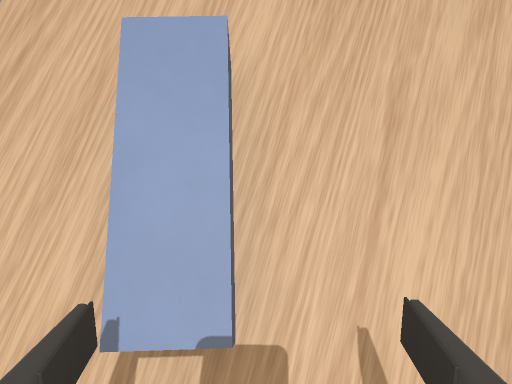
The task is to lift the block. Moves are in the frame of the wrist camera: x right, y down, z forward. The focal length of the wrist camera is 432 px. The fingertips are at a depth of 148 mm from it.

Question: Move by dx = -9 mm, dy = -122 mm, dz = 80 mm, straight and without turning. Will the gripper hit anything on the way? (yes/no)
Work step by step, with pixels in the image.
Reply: Path of the gripper's tip: (249, 321) to (235, 44)
Height above the table: 86 mm to 43 mm
After 115 mm, a finger hits the block at (128, 104).
Answer: yes
